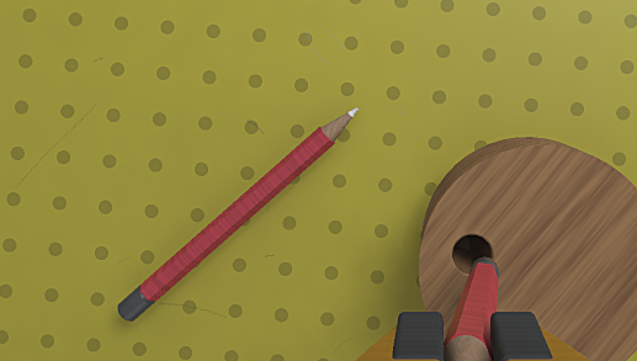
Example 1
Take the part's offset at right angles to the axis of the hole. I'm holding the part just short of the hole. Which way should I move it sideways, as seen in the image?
Left.

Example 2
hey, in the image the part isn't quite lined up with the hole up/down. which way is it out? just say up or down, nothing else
down

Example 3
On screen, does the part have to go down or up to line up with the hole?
Up

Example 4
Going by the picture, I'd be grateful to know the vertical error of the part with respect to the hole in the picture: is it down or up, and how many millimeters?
Down, 3 mm

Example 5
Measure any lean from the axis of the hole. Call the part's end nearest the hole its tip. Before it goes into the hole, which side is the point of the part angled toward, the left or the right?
It's angled toward the right.

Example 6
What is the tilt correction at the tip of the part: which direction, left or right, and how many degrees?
Left, 6°

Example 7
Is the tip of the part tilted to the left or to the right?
The tip is tilted to the right.

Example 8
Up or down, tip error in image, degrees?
Down 8°

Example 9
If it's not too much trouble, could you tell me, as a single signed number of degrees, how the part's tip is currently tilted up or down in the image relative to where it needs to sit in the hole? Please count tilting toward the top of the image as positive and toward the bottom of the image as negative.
-8°

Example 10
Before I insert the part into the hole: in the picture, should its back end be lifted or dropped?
Dropped
